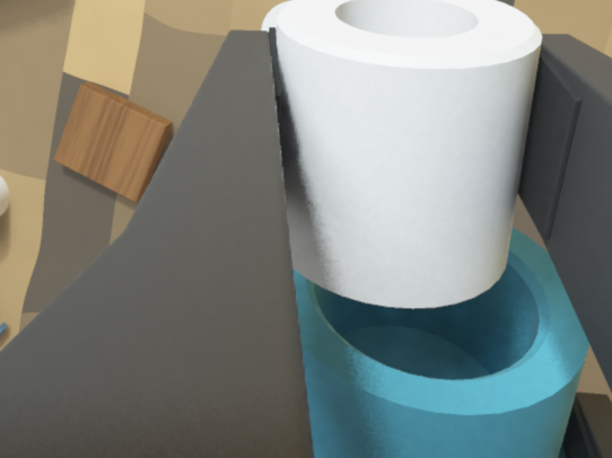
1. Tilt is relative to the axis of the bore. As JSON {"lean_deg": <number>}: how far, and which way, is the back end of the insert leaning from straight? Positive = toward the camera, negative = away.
{"lean_deg": -5}

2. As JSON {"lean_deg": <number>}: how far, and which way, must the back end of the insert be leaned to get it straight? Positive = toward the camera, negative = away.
{"lean_deg": 5}

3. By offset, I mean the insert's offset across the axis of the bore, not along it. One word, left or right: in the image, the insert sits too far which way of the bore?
left

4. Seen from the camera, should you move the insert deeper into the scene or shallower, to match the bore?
Deeper

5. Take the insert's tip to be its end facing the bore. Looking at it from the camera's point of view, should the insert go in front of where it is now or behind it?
behind

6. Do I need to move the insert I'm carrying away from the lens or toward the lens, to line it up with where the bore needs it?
I need to move it away from the lens.
